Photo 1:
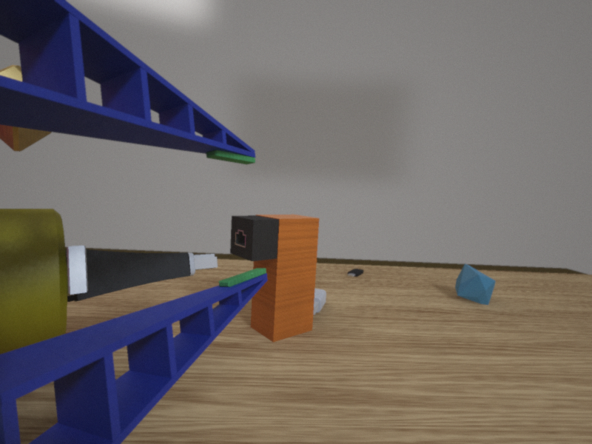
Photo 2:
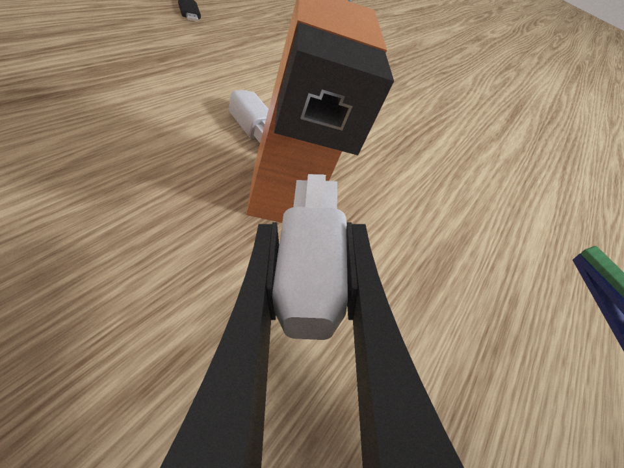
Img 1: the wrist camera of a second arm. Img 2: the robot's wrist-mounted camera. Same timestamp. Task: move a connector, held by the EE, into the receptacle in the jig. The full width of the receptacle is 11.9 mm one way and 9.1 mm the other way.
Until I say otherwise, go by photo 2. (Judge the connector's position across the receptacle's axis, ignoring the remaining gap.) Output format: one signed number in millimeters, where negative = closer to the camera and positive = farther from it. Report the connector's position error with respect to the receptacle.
13
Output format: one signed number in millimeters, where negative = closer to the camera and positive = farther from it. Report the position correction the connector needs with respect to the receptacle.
-13
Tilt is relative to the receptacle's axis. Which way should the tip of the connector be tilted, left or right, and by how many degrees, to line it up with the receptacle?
Left, 3 degrees
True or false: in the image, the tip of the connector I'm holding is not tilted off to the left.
True
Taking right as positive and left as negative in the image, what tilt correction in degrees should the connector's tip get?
-3°
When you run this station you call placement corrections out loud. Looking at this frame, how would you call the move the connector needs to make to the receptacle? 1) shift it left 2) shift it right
2
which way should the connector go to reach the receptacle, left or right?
right
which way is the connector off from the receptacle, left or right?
left
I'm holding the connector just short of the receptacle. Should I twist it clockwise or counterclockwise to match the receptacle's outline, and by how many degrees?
Clockwise, 17 degrees.
